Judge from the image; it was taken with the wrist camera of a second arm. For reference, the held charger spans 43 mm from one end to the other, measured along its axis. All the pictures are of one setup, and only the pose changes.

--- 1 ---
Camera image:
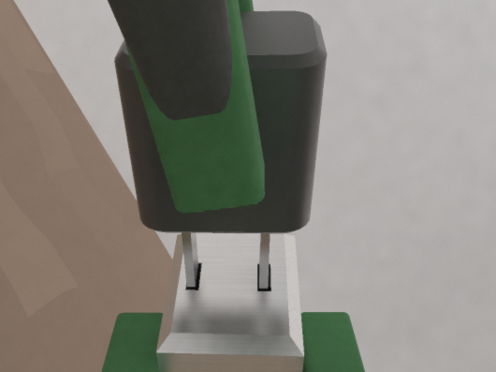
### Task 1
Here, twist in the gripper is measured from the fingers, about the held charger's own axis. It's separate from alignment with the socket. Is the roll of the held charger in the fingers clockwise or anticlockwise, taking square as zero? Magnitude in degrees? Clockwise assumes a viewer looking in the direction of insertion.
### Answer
0°

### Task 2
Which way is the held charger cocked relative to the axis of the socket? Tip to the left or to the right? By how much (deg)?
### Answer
0°

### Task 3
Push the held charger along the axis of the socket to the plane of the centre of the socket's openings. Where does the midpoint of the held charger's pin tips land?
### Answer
(227, 277)

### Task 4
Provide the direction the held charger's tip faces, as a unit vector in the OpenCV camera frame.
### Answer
[0.04, 0.74, 0.67]

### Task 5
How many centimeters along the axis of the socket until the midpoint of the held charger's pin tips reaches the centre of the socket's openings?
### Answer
0.01 cm

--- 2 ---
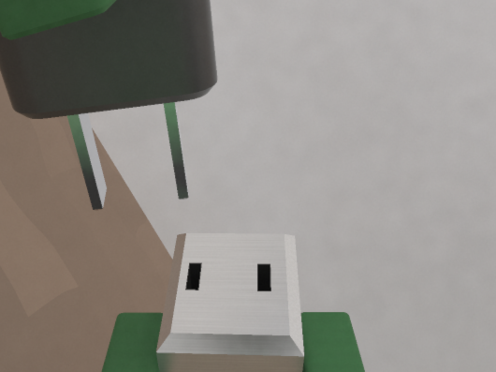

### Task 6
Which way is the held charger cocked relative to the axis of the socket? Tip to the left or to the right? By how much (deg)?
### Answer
3° right

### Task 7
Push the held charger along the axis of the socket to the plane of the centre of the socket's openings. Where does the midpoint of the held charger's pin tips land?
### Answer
(156, 289)

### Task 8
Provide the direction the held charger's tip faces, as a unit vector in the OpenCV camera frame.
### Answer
[0.10, 0.80, 0.60]

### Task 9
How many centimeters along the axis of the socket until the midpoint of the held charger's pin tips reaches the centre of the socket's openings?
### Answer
2.01 cm
